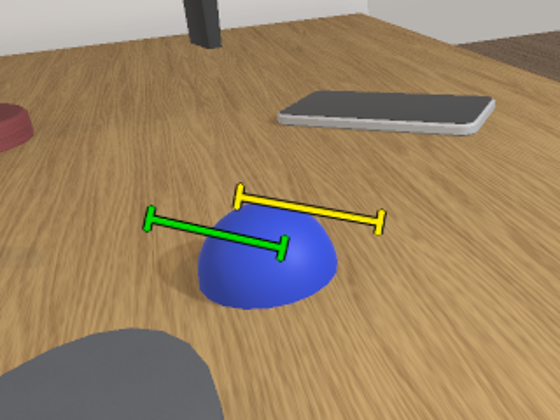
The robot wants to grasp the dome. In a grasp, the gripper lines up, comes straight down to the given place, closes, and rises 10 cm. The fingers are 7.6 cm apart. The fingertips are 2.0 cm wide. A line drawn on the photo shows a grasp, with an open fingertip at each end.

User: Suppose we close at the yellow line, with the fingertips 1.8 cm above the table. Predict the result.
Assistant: It slips out as the fingers close.
